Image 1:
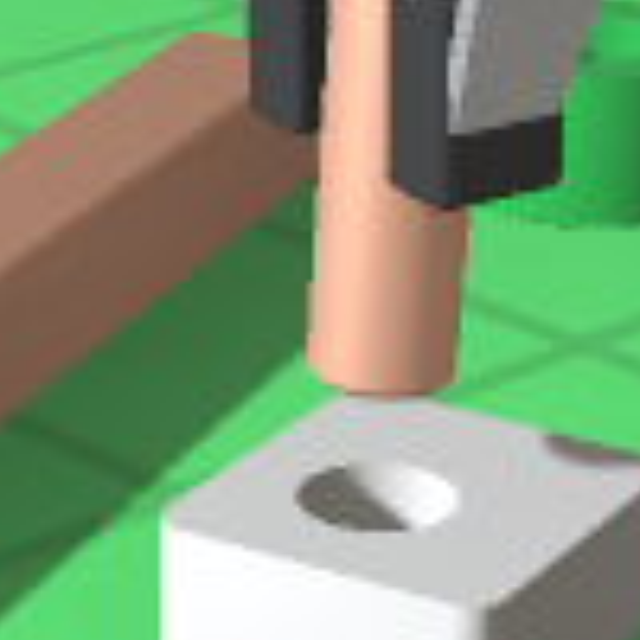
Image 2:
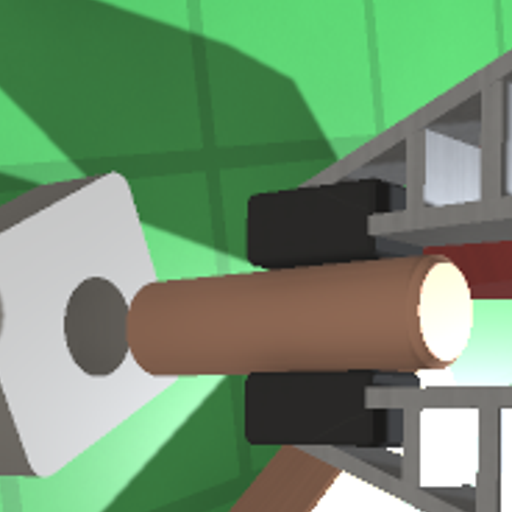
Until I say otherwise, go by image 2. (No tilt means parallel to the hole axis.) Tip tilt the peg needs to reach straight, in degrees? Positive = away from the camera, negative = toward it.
-3.1°

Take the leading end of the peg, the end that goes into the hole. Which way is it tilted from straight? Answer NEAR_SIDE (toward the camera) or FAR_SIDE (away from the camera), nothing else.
FAR_SIDE

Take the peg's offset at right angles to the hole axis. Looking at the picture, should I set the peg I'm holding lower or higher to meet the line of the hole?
higher

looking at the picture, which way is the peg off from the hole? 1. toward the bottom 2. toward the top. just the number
1

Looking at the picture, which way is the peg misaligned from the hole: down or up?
Down
